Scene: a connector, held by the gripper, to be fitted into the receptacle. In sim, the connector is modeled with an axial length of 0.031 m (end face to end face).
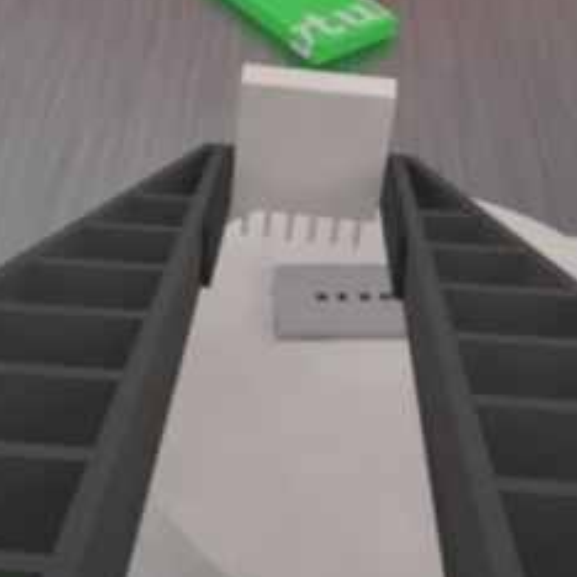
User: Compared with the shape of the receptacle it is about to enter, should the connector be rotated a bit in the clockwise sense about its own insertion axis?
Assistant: No

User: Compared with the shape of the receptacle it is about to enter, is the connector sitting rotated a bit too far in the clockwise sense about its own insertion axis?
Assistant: Yes

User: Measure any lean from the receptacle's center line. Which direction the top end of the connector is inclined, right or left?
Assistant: It is inclined to the right.

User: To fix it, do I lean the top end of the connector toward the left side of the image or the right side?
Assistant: Left side

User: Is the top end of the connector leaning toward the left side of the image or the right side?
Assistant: Right side

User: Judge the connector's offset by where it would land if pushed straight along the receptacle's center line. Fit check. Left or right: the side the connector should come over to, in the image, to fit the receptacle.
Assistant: Right

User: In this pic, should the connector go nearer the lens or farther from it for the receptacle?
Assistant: Farther

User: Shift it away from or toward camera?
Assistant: Away
